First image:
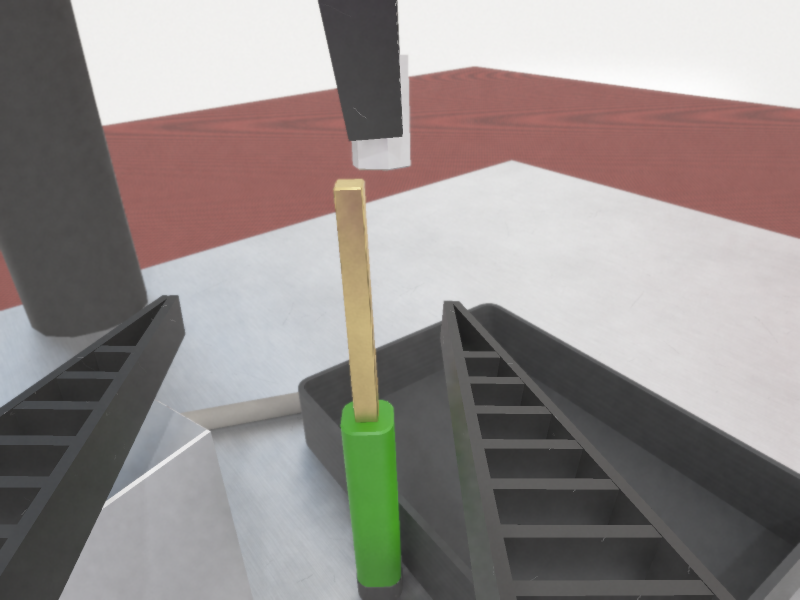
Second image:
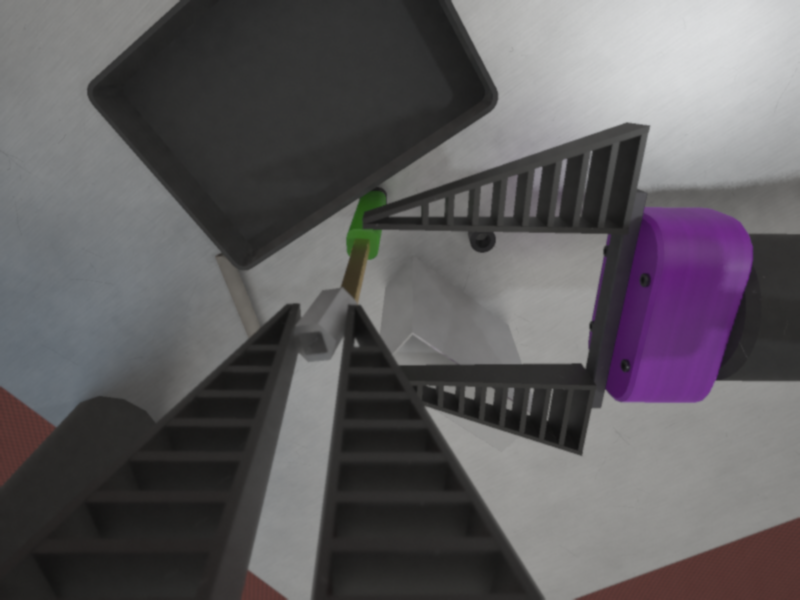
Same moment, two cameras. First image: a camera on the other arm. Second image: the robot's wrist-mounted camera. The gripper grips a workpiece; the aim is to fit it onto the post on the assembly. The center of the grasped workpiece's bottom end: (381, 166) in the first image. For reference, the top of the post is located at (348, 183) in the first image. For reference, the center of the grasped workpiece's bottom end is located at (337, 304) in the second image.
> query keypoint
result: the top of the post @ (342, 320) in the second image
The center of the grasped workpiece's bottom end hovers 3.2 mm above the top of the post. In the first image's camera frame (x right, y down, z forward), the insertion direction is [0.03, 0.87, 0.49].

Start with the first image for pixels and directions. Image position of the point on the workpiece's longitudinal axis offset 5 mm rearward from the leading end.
(380, 142)
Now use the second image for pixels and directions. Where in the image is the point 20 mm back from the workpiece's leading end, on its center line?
(316, 338)
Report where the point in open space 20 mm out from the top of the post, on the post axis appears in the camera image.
(333, 355)
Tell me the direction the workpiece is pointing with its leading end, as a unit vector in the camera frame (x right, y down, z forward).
[0.18, -0.44, 0.88]
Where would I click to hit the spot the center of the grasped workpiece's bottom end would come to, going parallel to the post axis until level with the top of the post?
(339, 300)
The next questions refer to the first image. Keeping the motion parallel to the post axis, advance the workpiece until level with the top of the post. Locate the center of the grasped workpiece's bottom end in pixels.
(382, 180)
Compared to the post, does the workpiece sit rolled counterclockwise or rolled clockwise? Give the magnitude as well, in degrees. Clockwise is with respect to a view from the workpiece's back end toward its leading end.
Counterclockwise, 16 degrees
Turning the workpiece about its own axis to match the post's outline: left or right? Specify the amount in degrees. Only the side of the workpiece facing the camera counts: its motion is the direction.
Left, 16 degrees
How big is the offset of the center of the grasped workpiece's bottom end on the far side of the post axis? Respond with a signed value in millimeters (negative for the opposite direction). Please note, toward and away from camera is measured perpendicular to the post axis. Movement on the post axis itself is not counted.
0.5
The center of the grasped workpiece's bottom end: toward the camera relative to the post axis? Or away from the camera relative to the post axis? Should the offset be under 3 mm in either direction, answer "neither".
neither
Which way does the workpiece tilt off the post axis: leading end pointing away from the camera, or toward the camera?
Toward
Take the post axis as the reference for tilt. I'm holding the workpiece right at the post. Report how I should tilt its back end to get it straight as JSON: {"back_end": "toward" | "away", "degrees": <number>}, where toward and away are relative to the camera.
{"back_end": "toward", "degrees": 9}
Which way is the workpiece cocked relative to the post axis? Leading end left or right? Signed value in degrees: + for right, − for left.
-1
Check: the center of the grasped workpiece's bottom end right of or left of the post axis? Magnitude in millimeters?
Right, 7.3 mm
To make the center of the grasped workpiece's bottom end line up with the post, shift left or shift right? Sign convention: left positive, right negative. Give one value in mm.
7.3
